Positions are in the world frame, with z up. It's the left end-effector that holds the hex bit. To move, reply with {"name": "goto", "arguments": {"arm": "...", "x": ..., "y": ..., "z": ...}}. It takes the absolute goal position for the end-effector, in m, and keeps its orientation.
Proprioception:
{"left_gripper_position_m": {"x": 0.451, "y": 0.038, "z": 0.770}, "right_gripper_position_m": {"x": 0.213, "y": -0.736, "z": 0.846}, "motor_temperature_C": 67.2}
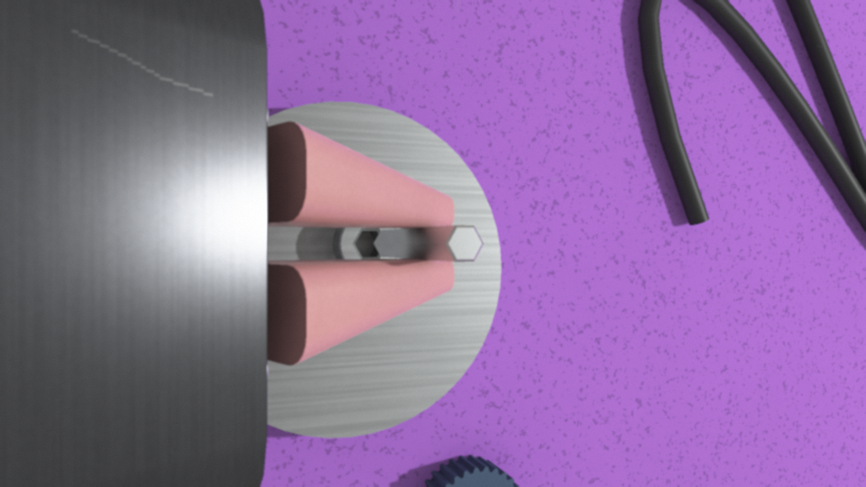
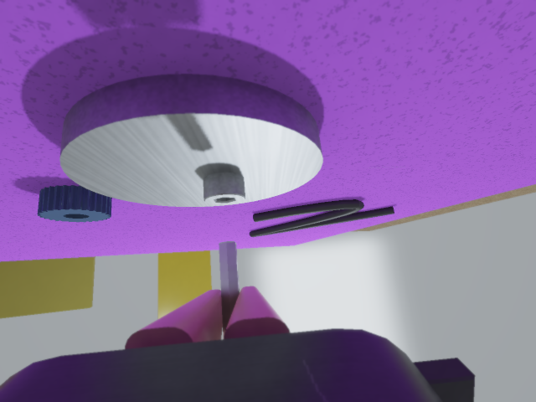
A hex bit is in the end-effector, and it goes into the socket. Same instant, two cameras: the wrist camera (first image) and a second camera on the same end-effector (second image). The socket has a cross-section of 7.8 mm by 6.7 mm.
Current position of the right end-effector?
{"x": 0.213, "y": -0.736, "z": 0.846}

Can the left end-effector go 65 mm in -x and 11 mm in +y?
{"name": "goto", "arguments": {"arm": "left", "x": 0.386, "y": 0.049, "z": 0.770}}

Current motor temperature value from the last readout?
67.2 C
